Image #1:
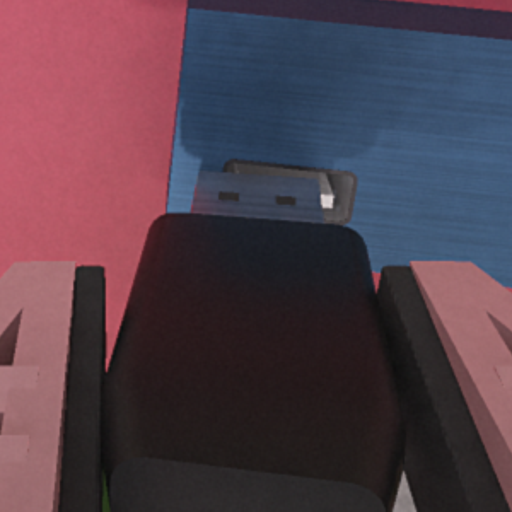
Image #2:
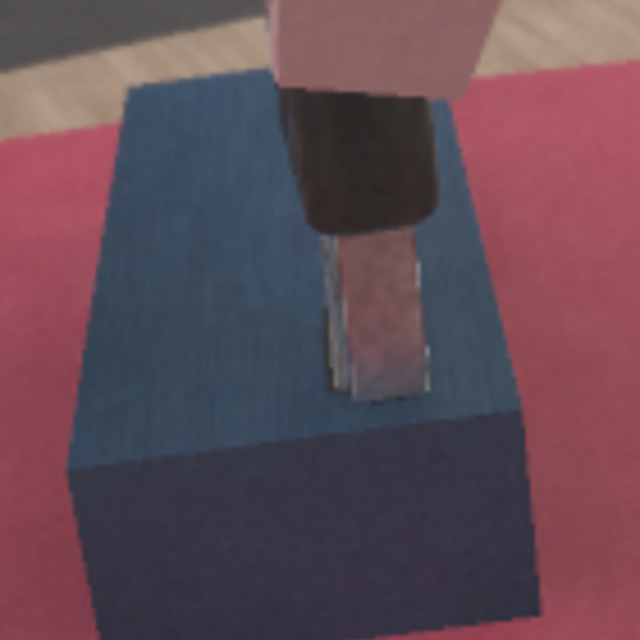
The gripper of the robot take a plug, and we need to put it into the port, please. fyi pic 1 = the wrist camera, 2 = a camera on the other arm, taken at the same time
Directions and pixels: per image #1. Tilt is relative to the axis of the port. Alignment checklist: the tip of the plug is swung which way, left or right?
right
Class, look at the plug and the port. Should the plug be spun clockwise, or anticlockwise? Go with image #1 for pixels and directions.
clockwise
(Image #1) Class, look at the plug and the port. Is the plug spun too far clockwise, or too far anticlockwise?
anticlockwise
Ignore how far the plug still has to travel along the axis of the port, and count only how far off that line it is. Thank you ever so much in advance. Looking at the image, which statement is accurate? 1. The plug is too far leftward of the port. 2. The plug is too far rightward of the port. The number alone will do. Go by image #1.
1
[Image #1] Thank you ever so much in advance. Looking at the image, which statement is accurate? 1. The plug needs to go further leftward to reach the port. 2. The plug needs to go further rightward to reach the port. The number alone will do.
2
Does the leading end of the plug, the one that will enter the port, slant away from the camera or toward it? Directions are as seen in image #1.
away
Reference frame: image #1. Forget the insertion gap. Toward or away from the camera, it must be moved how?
Away from the camera
